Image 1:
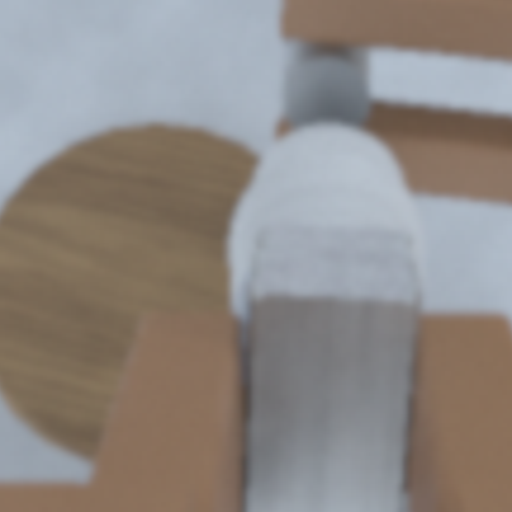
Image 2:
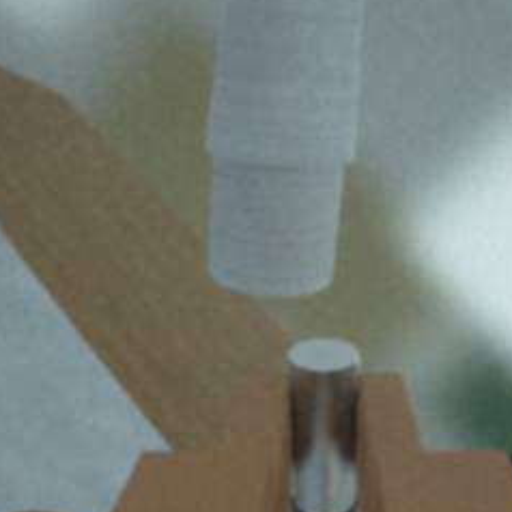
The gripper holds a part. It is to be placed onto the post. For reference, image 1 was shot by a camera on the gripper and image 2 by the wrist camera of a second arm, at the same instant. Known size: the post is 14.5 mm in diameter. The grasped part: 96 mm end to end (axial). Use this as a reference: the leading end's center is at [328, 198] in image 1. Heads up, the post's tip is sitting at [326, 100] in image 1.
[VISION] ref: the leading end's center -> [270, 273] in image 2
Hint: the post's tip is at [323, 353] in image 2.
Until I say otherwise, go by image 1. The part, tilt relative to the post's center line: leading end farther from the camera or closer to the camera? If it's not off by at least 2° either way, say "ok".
Farther
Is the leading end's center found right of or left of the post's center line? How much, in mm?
0.9 mm right
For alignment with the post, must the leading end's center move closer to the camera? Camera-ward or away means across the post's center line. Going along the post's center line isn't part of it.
Yes
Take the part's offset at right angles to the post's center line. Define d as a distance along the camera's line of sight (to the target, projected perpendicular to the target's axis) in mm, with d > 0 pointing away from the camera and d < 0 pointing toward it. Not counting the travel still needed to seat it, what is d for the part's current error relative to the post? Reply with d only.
10.3
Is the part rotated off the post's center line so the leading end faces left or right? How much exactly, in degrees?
0°
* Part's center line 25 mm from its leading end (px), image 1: [327, 245]
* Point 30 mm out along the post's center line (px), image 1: [323, 160]
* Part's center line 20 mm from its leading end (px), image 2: [278, 173]
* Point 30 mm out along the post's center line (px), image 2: [323, 212]
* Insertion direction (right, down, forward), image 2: [-0.01, 0.84, 0.54]
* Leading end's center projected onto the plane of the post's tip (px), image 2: [273, 356]
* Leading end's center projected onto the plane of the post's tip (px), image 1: [329, 159]
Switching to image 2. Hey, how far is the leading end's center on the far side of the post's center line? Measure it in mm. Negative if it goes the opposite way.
-0.6
